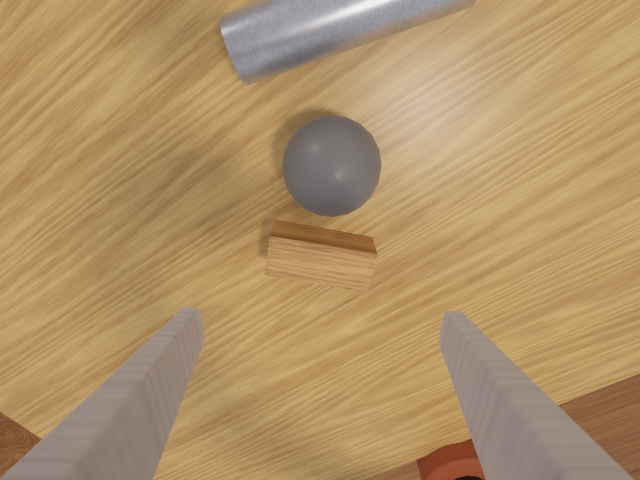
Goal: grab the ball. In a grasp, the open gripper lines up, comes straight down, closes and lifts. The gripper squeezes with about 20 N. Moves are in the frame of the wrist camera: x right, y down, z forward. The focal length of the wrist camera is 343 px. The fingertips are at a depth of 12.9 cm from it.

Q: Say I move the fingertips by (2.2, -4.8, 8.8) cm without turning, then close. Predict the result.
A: A finger catches its edge, and pushes it aside.

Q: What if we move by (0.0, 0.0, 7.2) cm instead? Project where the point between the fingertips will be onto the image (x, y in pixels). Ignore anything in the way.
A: (321, 294)

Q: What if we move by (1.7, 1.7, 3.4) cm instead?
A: (356, 343)

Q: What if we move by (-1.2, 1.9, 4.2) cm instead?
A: (297, 341)

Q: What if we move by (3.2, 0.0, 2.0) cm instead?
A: (394, 313)

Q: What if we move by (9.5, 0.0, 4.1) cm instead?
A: (512, 304)

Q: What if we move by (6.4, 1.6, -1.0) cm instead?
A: (506, 379)

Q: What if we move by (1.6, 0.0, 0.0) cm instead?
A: (362, 325)

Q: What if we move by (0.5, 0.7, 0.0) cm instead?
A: (335, 343)
